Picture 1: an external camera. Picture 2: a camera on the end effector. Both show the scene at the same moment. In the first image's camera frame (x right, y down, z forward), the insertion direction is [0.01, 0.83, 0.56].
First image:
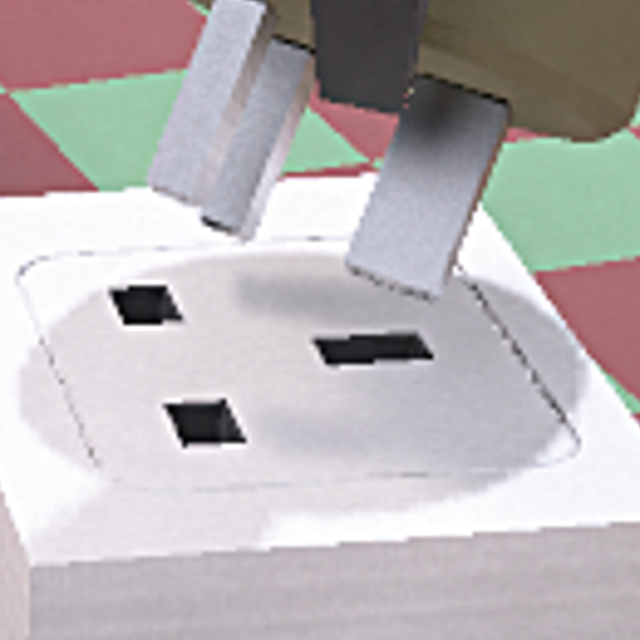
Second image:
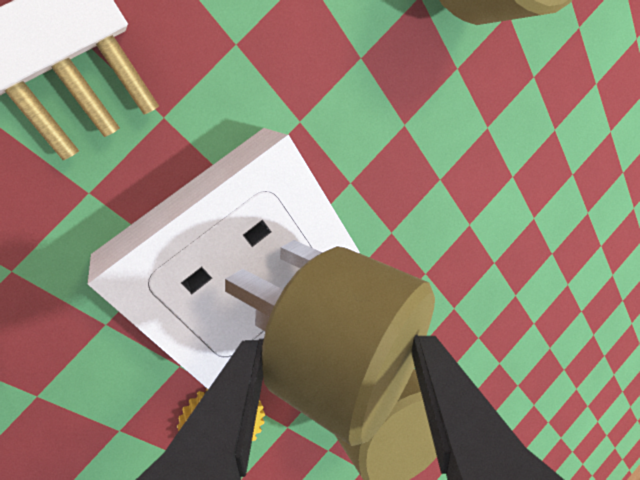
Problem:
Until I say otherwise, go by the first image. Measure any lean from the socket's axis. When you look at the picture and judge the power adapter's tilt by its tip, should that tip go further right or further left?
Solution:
The tip should go further right.
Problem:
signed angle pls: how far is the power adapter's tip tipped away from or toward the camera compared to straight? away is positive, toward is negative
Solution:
-28°
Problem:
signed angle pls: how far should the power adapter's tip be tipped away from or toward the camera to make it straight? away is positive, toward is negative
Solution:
+28°
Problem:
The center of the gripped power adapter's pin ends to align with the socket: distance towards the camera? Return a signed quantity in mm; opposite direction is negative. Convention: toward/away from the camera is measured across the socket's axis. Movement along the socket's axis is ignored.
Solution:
1.5
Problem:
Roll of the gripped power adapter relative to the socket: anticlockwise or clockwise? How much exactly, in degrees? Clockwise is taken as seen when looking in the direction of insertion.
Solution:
31° clockwise
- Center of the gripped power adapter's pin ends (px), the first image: x=305, y=255
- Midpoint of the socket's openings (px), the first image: x=285, y=354
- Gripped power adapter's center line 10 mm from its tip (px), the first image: x=350, y=140
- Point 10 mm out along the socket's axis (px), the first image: x=294, y=244
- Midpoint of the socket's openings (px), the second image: x=245, y=278
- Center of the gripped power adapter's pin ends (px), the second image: x=259, y=290
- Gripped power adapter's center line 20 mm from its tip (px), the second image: x=316, y=320
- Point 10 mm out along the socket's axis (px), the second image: x=255, y=292
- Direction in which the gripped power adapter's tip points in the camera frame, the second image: [-0.82, -0.35, 0.45]
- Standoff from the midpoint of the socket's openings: 8.4 mm
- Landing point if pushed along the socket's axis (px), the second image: x=251, y=278
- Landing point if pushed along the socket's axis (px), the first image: x=297, y=347
